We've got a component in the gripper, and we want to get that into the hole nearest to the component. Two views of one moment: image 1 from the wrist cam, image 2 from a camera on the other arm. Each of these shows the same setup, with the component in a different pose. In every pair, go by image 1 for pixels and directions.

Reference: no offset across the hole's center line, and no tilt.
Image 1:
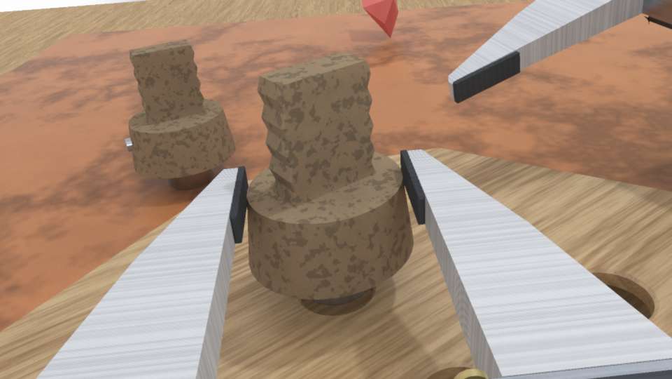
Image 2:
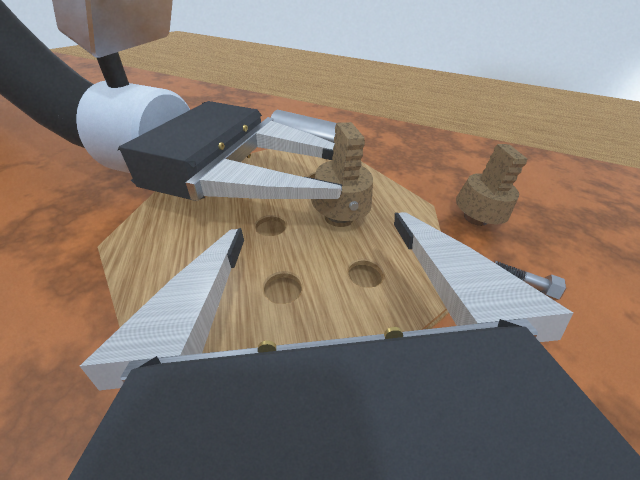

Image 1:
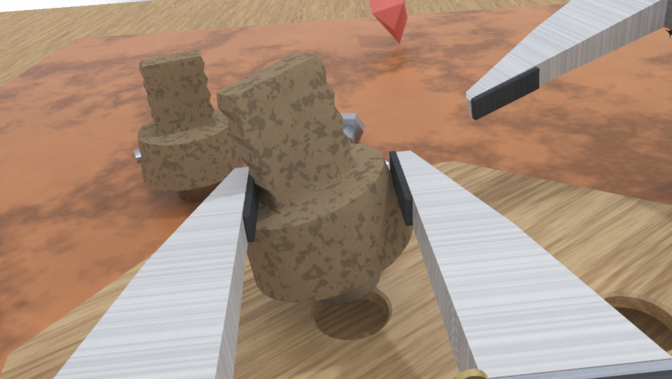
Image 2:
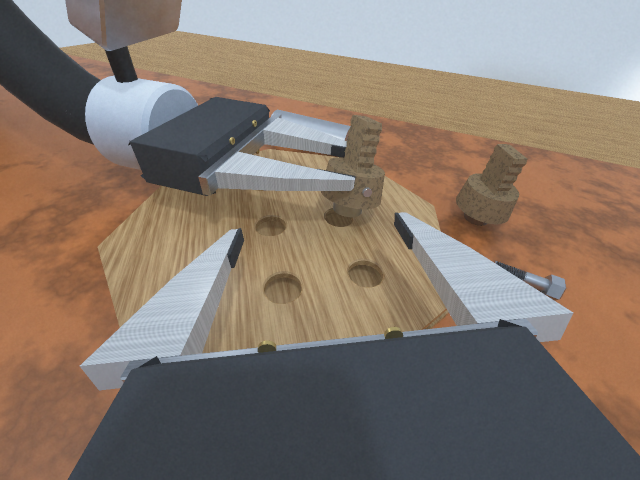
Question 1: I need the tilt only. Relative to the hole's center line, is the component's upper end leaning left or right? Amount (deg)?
13° left
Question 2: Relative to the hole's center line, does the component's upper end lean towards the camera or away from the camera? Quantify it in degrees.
2° away
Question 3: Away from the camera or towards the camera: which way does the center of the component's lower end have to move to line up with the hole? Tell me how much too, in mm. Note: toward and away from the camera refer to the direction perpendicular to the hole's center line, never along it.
5.4 mm towards

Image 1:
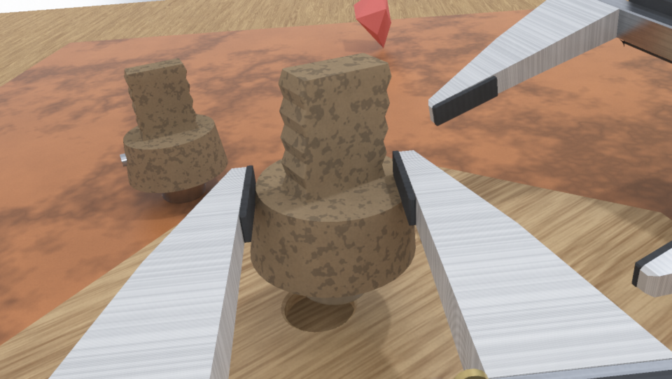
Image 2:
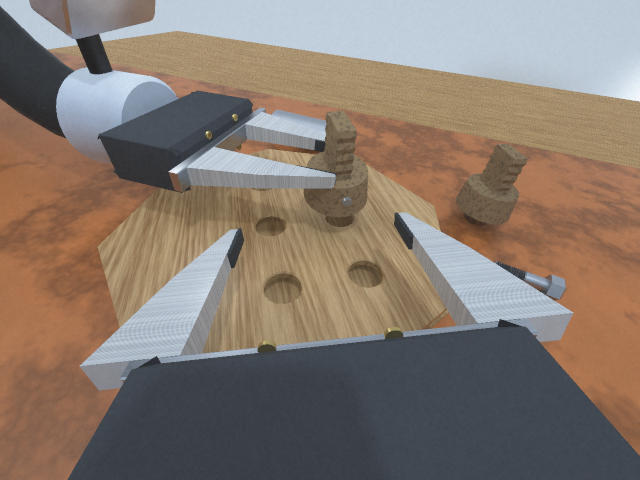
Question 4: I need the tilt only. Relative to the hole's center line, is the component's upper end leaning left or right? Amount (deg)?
5° right
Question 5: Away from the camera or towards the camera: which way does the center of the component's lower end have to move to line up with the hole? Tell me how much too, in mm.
3.9 mm away

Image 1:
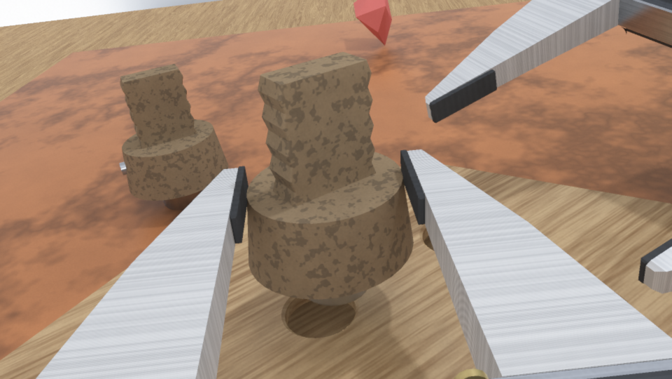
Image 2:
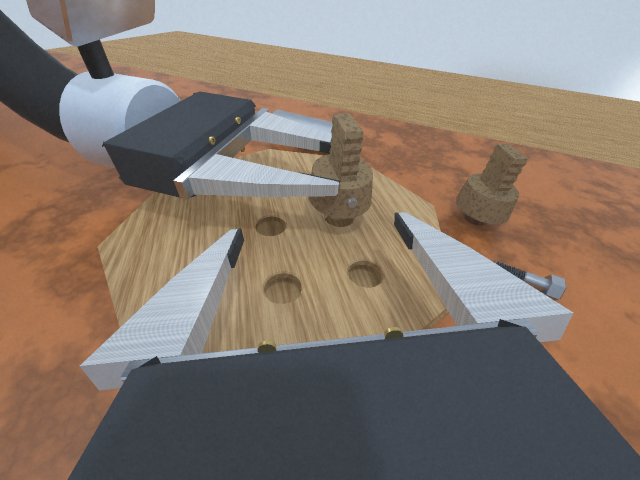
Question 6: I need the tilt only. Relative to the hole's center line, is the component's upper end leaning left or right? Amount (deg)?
2° right
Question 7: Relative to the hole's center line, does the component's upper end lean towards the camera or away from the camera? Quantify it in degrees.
0°
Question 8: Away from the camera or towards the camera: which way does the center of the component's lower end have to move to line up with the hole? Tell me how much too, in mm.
0.8 mm away

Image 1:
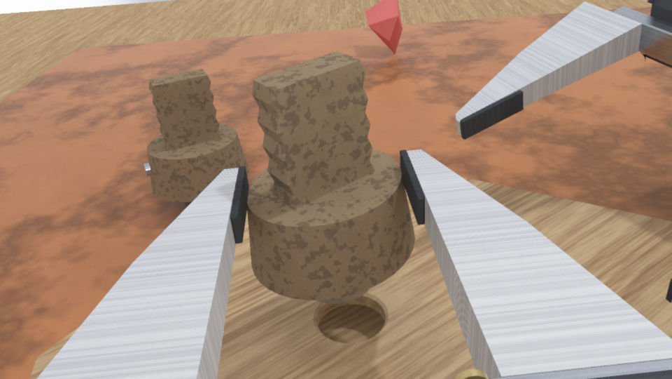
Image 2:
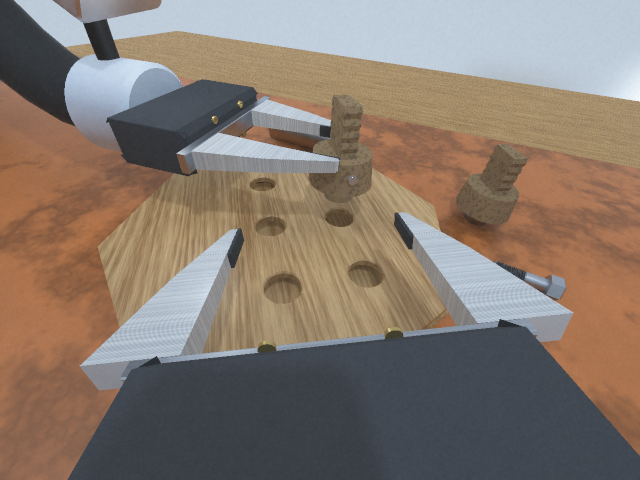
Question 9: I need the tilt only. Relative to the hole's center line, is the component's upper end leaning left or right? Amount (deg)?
2° left
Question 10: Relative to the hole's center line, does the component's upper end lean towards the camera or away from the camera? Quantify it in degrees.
1° towards
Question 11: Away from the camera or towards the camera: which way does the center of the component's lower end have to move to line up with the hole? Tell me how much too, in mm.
3.2 mm away
